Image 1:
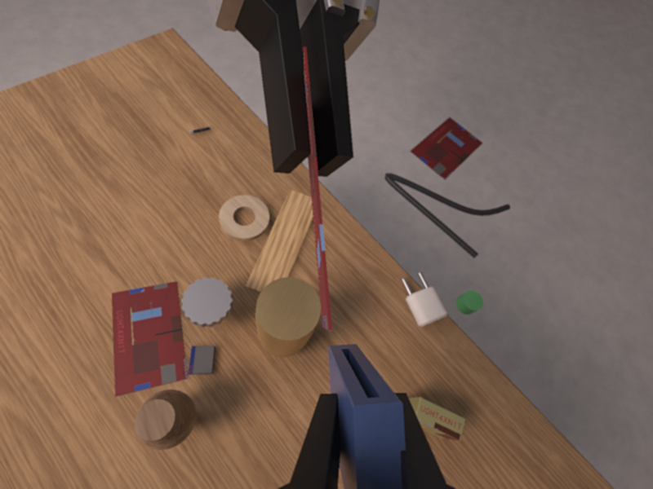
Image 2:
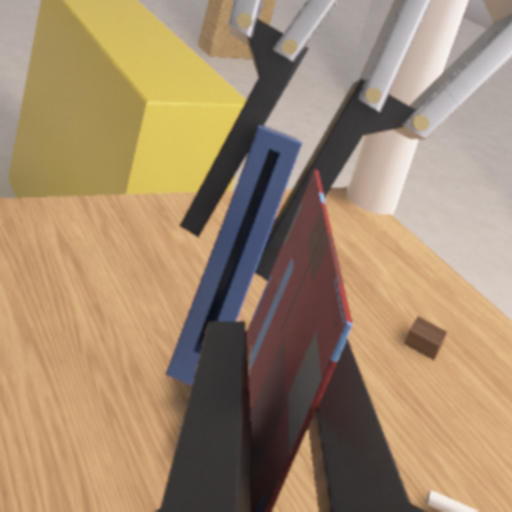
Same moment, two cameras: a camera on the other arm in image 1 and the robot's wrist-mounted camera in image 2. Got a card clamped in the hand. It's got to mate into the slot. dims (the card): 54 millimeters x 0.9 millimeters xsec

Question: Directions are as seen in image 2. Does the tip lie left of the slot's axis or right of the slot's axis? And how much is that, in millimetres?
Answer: 9 mm right
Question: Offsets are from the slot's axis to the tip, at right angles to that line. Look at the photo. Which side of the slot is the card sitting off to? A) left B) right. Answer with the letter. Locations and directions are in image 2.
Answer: B
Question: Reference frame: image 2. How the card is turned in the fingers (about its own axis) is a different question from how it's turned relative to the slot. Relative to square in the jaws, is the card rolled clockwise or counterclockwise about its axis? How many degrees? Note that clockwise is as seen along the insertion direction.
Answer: 25.6 deg clockwise
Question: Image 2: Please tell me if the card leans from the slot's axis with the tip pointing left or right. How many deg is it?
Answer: 1.3 deg right
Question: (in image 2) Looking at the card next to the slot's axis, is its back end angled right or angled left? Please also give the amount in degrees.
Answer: 1.3 deg left
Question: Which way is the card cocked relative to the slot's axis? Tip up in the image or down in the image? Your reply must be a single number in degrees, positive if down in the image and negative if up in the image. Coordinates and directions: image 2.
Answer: -8.6
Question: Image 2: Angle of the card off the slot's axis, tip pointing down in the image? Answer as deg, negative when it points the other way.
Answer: -8.6
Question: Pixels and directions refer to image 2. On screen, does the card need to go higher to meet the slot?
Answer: Yes
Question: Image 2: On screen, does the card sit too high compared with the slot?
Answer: No
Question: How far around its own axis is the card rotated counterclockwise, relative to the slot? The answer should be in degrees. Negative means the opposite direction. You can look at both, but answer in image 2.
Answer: -1.8
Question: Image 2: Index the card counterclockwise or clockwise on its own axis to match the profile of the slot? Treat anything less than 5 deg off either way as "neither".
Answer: neither
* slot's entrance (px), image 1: (356,367)
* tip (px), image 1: (326,328)
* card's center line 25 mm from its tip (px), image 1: (320,255)
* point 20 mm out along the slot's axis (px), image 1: (353,308)
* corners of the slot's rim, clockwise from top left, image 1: (341,349), (349,348), (380,397), (367,398)
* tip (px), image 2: (274,270)
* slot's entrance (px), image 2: (237,250)
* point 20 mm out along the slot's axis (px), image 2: (234,266)
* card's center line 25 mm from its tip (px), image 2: (273,312)
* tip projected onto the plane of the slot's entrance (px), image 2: (273,258)
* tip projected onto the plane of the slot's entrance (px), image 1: (328,371)
